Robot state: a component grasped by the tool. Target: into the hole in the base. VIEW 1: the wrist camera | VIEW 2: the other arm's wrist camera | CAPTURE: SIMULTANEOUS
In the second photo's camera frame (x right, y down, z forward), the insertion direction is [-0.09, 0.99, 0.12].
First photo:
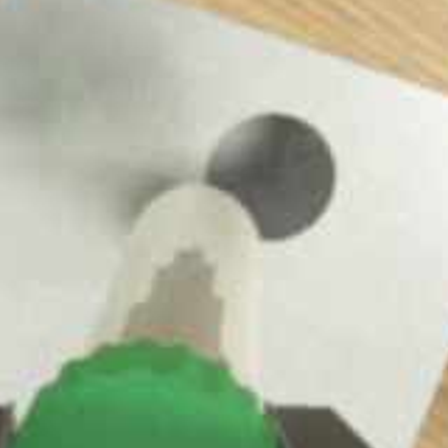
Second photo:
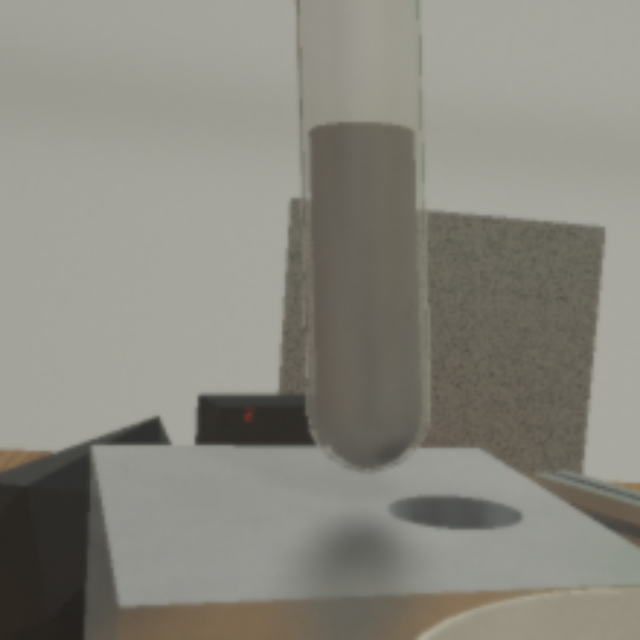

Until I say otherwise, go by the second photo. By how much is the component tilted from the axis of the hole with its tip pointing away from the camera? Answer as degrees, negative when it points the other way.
-7.5

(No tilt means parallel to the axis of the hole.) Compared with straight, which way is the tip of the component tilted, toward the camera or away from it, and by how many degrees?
Toward the camera, 7.5°

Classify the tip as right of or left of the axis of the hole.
Left

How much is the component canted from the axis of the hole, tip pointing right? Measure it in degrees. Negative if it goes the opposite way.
5.8

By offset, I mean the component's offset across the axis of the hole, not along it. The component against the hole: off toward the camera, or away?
away

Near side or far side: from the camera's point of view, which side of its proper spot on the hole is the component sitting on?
Far side
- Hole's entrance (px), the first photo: (271, 178)
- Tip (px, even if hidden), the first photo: (197, 234)
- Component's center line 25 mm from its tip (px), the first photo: (190, 269)
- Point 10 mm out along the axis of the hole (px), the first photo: (280, 188)
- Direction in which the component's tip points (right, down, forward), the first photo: [0.13, -0.23, 0.96]
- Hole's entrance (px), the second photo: (455, 511)
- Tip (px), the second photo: (371, 471)
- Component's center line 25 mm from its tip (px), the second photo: (367, 338)
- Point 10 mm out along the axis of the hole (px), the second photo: (459, 459)
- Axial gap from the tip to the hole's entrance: 5.3 mm
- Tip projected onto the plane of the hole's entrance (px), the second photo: (369, 498)
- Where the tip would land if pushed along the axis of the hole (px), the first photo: (194, 228)

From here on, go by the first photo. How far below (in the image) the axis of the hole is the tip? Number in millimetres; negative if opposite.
9.6

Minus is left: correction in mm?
14.4 mm

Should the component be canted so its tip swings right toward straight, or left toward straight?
Left
